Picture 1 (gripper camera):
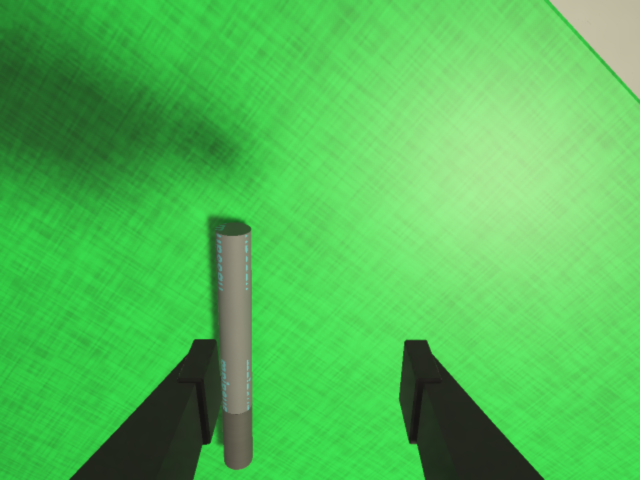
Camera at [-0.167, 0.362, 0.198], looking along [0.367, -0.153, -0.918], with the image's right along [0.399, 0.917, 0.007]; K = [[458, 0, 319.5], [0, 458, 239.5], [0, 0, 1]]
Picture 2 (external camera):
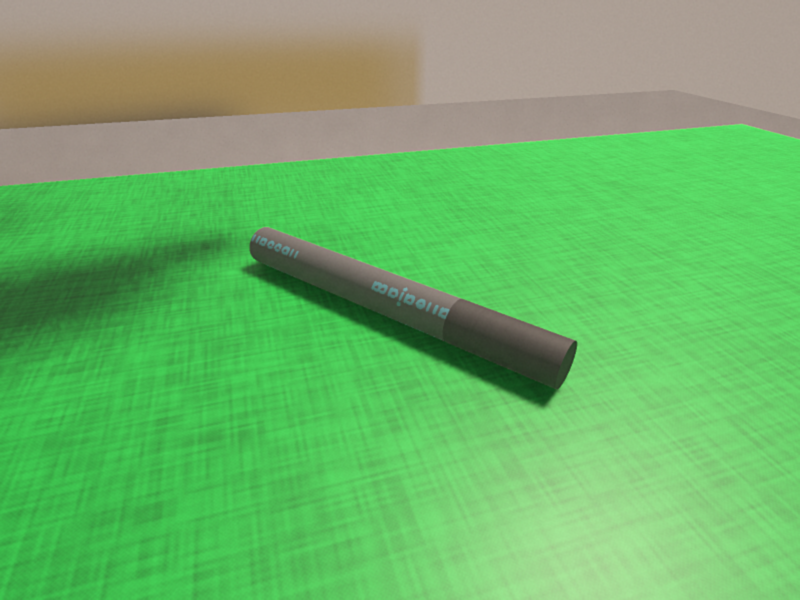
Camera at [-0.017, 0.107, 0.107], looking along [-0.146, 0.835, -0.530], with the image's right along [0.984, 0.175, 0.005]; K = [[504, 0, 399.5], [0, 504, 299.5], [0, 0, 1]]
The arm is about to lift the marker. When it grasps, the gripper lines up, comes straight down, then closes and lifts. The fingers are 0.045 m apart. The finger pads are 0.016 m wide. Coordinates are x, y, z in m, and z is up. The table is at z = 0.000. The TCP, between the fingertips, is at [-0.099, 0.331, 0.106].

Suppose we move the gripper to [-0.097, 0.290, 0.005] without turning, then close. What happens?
It's held firmly, and lifts cleanly.
